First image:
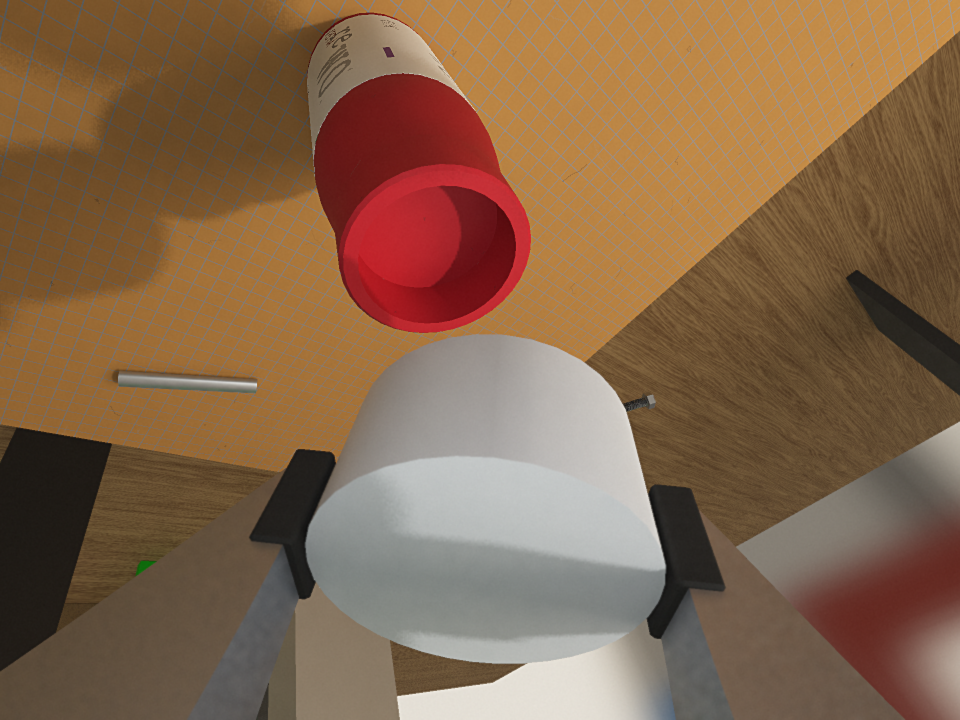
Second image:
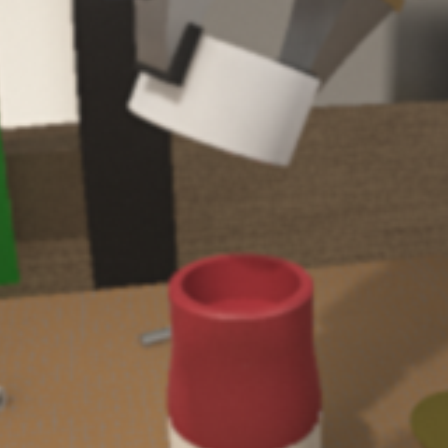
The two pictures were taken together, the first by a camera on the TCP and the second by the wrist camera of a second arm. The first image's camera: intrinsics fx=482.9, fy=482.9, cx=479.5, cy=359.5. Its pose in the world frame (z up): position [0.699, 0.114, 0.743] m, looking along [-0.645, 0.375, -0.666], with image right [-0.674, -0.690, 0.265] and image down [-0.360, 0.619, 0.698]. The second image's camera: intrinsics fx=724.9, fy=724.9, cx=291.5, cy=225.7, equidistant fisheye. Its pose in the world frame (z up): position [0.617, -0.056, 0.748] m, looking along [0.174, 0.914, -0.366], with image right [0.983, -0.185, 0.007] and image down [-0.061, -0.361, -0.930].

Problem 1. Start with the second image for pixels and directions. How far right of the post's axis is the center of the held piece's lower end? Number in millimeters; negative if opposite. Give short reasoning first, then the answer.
Leading end at [209, 134], post at [240, 281]
Gap along the axis ≈ 46.0 mm
Pushed straight on, it lands at [213, 272]
Its miss has a component of 27.0 px left
Scale that way ≈ 3.11 px/mm
Offset = 27.0 / 3.11 = 8.7 mm
Final answer: -8.7
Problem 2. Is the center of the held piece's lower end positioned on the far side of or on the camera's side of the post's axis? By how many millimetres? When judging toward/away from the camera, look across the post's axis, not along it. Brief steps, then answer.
The second image: leading end at [209, 134], post at [240, 281]
The first image: leading end at [492, 447], post at [440, 262]
Let g be the gap along the axis, d the offset away from the second image's camera, and s the offset to the right in the second image
s ≈ -8.7 mm
In the second image it looks 44.6 mm out along the axis: 0.9 g + 0.44 d + 0.01 s = 44.6
In the first image it looks -3.0 mm across the axis (right is positive): -0.9 d - 0.43 s = -3.0
Solving: g = 46.0 mm, d = 7.5 mm
Final answer: far side, 7.5 mm
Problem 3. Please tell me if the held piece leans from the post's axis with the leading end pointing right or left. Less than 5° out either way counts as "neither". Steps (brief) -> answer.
Leading end at [209, 134]
20 mm back along its center line: [232, 72]
If it were straight, that would be at [207, 69]
The difference has a component of 24.5 px right
At about 3.34 px/mm, that's 24.5 / 3.34 = 7.3 mm
Its back end leans asin(7.3 / 20) = 21° that way, so its leading end points left
Final answer: left
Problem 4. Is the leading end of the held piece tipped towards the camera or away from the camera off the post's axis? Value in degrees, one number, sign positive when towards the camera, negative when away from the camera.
9
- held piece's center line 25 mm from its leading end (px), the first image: [482, 568]
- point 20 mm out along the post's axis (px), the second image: [239, 222]
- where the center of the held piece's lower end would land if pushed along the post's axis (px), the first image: [441, 299]
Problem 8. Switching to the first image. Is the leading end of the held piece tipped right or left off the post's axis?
right
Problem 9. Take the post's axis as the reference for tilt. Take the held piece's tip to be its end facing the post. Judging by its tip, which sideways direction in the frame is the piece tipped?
Right
